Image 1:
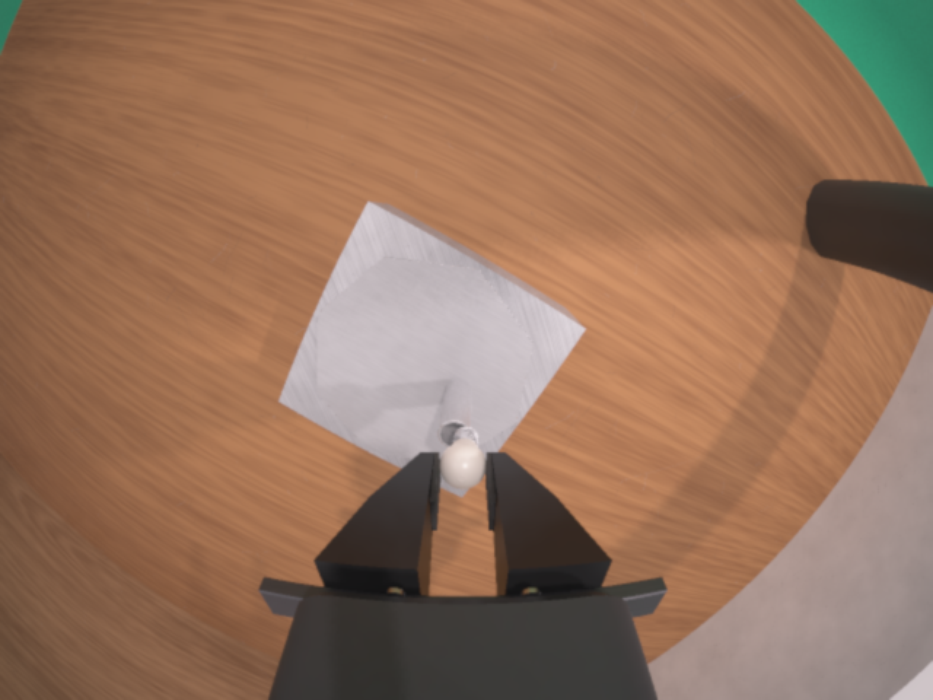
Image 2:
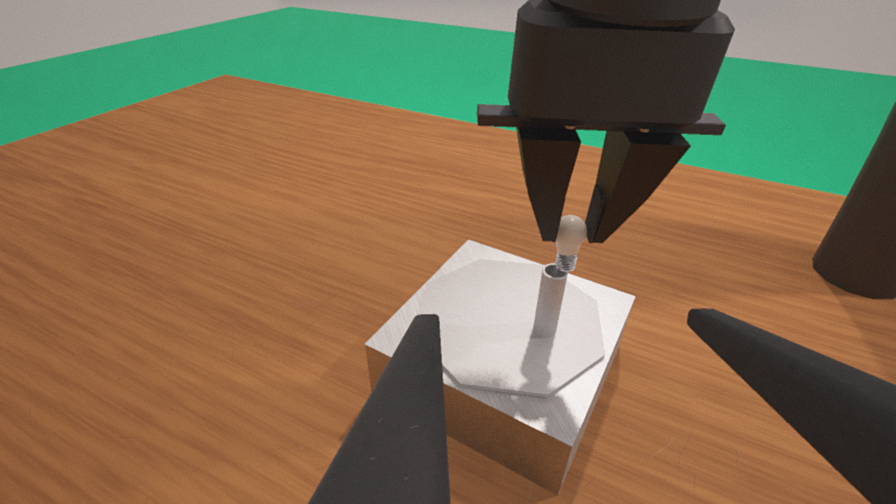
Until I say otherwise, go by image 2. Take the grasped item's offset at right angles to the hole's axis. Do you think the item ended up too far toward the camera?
No

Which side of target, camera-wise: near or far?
Far.

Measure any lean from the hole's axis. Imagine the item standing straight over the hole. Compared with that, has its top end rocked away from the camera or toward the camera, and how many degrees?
Away from the camera, 2.5 degrees.

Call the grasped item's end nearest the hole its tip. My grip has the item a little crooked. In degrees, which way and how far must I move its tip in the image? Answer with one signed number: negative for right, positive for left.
2.8°

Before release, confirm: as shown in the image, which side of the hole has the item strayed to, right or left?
Right

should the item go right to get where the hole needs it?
no

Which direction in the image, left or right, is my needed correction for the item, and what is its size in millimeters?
Left, 5.3 mm
